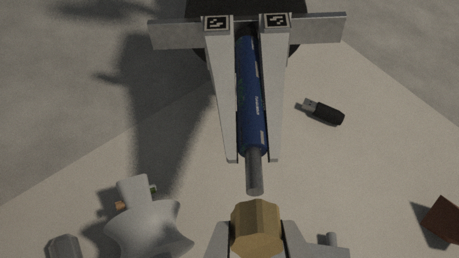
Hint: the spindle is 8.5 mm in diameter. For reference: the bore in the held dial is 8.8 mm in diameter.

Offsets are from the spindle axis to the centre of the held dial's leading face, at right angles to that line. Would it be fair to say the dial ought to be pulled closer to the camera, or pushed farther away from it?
pulled
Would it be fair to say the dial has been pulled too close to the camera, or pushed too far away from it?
pushed
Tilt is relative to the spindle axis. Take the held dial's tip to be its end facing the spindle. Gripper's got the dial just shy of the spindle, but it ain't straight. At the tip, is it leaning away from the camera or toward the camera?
Away
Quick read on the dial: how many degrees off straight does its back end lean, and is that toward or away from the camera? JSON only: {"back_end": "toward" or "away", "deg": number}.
{"back_end": "toward", "deg": 9}
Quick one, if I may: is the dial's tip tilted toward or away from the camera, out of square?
Away
